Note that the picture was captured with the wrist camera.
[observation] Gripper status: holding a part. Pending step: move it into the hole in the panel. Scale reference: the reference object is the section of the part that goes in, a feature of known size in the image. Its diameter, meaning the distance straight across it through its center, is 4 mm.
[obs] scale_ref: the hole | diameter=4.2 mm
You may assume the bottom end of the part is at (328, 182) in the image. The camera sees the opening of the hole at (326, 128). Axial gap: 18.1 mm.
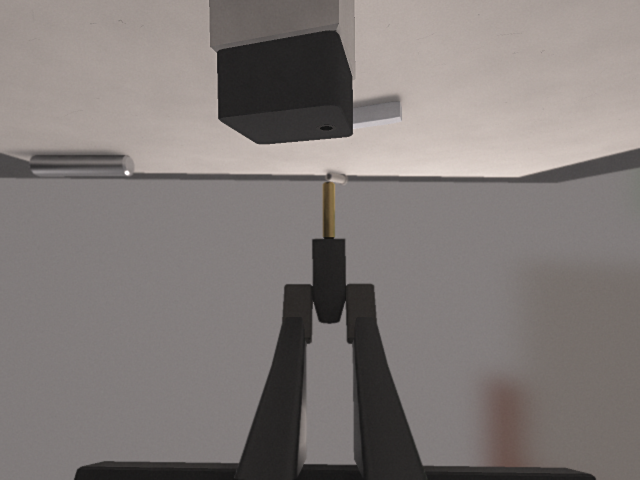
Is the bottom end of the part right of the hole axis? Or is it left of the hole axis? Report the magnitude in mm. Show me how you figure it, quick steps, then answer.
Leading end at (328, 182), hole at (326, 128)
Gap along the axis ≈ 18.1 mm
Pushed straight in, it lands at (327, 125)
Its miss has a component of 1.6 px right
Scale that way ≈ 3.11 px/mm
Offset = 1.6 / 3.11 = 0.5 mm
Answer: Right, 0.5 mm
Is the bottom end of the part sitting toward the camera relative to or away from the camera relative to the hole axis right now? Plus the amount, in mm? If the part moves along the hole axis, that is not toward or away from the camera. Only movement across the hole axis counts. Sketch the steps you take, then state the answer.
Leading end at (328, 182), hole at (326, 128)
Gap along the axis ≈ 18.1 mm
Pushed straight in, it lands at (327, 125)
Its miss has a component of 3.0 px toward the camera
Scale that way ≈ 1.06 px/mm
Offset = 3.0 / 1.06 = 2.8 mm
Answer: Toward, 2.8 mm
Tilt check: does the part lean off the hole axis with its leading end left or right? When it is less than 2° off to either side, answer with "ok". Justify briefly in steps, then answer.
Leading end at (328, 182)
30 mm back along its center line: (329, 276)
If it were straight, that would be at (329, 276)
The difference has a component of 0.8 px left
At about 3.12 px/mm, that's 0.8 / 3.12 = 0.3 mm
Its tail end leans asin(0.3 / 30) = 1° that way, so its leading end points right
Answer: ok
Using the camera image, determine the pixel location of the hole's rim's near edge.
(326, 125)
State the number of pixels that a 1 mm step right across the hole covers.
3.1
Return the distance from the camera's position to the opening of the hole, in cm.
10.9 cm
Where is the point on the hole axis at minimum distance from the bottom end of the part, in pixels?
(327, 183)
